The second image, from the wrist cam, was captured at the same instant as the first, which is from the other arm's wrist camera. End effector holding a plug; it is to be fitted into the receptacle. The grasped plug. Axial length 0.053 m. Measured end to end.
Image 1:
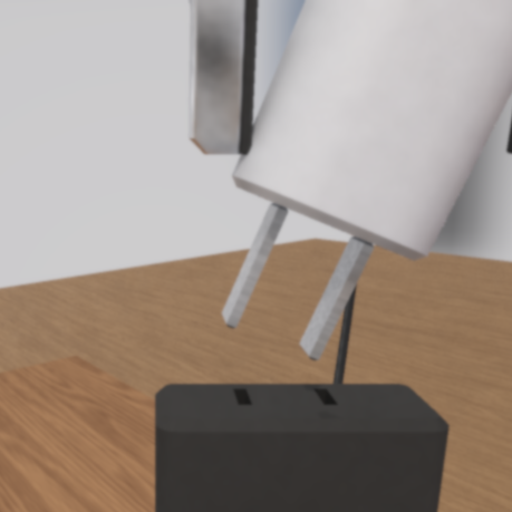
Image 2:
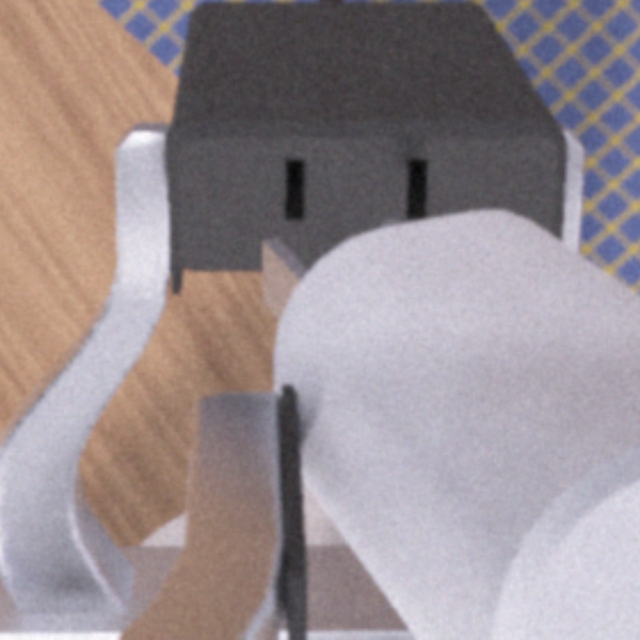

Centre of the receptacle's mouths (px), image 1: x=283, y=396
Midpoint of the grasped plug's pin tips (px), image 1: x=267, y=338
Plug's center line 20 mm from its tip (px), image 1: x=328, y=207
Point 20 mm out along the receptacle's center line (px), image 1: x=291, y=267
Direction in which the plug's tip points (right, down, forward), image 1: [-0.37, 0.89, 0.25]
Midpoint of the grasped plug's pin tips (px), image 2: x=328, y=256
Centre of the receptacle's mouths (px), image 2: x=356, y=190
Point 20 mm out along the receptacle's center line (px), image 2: x=373, y=279
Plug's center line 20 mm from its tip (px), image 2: x=430, y=355
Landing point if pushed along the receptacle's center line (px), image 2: x=323, y=213
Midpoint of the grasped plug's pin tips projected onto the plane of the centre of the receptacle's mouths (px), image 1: x=264, y=403

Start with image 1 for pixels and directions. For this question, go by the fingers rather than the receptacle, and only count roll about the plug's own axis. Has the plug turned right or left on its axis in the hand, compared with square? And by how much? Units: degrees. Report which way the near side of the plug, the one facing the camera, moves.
0 degrees

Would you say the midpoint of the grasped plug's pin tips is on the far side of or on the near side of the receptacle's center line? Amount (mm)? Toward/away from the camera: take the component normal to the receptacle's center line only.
Near side, 3.2 mm

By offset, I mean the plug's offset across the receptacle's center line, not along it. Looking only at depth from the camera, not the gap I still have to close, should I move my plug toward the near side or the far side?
Toward the far side.

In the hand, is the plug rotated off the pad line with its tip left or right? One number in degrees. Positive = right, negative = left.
-22

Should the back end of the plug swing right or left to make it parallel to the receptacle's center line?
Left

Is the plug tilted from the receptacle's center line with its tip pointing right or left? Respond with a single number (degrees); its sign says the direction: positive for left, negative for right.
21

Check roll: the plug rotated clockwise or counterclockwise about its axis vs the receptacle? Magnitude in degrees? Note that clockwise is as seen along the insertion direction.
0 degrees

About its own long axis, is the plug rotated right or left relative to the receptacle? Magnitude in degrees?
0 degrees

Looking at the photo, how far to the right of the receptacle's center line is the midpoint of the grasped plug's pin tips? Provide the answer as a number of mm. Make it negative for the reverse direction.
-2.8

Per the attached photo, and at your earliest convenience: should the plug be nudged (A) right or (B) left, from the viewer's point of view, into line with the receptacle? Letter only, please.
A

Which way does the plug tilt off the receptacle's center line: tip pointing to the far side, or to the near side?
Near side

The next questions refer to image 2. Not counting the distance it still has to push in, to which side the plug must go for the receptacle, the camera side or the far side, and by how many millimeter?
To the camera side, 2.1 mm.

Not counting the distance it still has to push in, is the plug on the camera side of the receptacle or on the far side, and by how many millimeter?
On the far side, 2.1 mm.
